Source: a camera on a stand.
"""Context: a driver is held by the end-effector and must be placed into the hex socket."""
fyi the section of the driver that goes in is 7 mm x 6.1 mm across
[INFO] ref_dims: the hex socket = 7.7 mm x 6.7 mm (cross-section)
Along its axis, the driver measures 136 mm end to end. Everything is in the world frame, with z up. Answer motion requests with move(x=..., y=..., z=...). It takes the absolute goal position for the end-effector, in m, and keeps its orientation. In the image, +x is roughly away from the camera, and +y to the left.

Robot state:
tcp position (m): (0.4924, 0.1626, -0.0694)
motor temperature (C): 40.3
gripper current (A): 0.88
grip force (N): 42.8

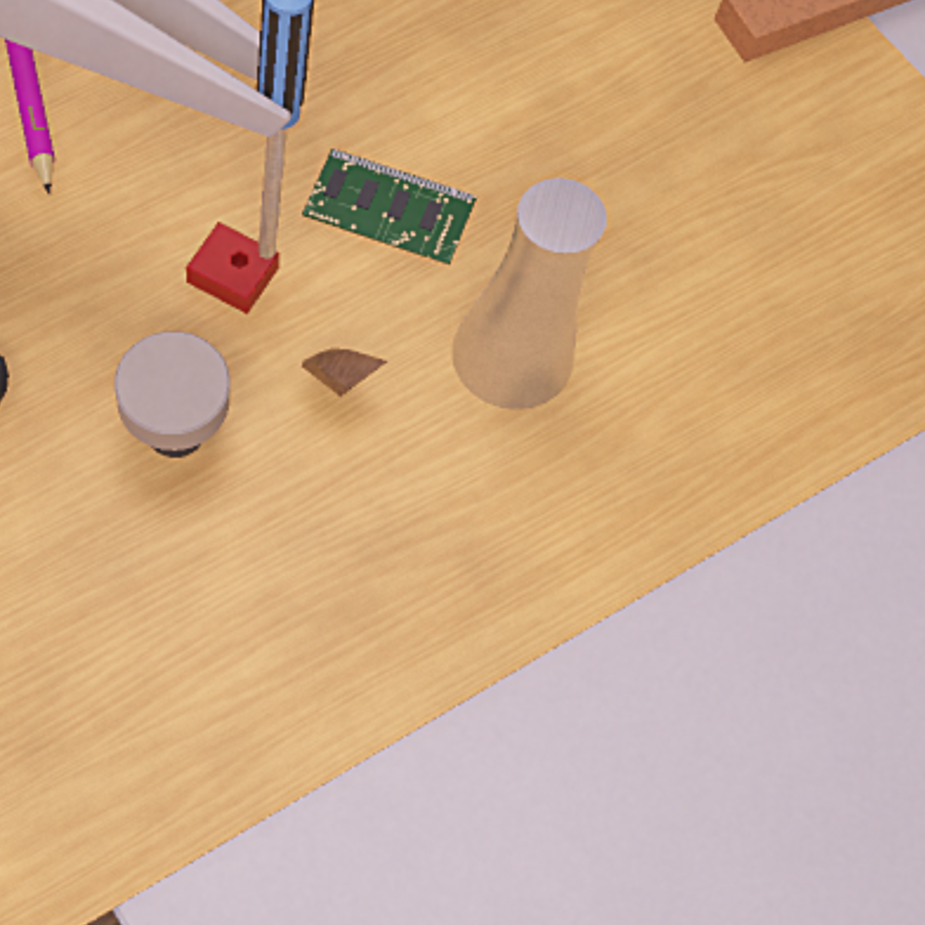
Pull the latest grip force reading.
42.8 N

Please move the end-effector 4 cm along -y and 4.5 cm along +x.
move(x=0.5374, y=0.1226, z=-0.0694)
